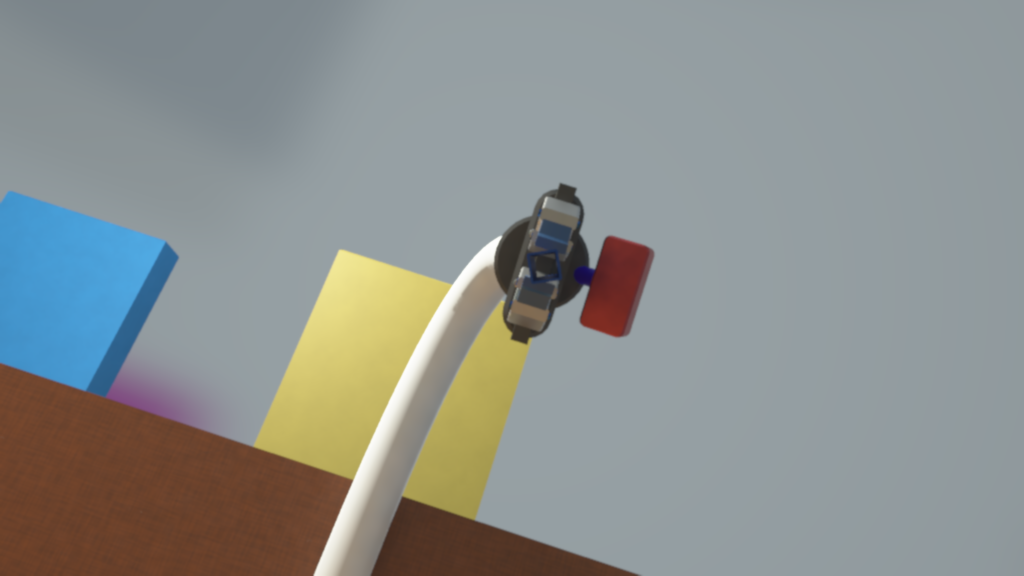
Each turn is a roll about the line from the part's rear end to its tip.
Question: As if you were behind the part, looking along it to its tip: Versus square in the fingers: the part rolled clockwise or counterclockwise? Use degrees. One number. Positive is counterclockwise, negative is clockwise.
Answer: -26
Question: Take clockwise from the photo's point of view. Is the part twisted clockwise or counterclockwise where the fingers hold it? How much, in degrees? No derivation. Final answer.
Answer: Counterclockwise, 26°
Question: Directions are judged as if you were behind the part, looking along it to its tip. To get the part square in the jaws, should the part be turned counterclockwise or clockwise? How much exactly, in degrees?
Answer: Counterclockwise, 26°
